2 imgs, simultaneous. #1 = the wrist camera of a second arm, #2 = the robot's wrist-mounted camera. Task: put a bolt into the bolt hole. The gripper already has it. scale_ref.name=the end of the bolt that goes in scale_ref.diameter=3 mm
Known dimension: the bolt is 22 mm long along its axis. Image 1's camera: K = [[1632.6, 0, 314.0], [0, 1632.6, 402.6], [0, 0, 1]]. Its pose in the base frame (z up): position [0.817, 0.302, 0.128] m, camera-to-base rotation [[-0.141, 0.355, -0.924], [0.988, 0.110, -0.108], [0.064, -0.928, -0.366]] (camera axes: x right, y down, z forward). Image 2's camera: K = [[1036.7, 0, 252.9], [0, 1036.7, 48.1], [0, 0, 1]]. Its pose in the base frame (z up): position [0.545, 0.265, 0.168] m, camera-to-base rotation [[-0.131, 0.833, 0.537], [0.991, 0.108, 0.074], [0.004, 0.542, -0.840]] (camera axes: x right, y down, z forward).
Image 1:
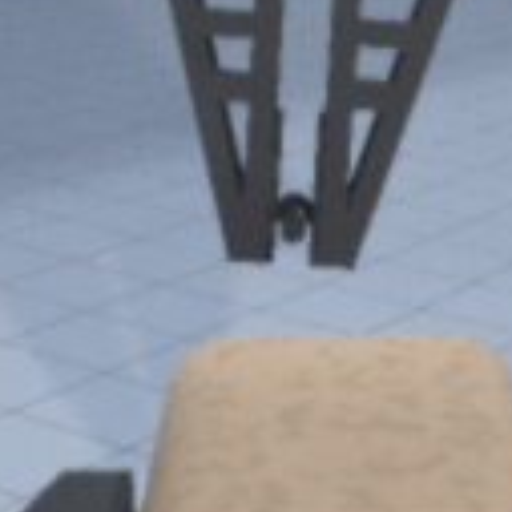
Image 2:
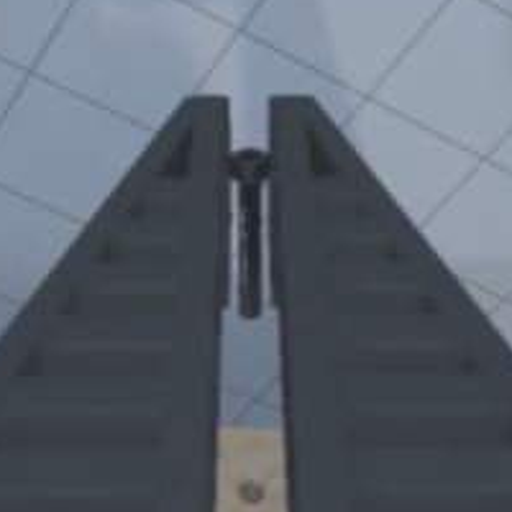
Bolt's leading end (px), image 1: x=292, y=231
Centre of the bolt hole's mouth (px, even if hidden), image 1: x=281, y=394
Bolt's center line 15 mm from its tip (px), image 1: x=294, y=216
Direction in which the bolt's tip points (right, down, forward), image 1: [0.00, 0.23, -0.97]
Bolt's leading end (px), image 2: x=250, y=313
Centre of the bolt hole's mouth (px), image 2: x=251, y=491
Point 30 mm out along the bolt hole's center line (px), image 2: x=251, y=364
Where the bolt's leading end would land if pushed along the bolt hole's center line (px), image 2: x=251, y=499
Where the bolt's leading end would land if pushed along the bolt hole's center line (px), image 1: x=281, y=382
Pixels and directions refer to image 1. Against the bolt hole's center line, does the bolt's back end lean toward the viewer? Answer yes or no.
No
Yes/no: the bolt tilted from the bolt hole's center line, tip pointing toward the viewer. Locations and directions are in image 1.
Yes
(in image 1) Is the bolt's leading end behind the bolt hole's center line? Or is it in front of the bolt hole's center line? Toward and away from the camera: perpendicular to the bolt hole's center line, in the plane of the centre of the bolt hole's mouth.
In front
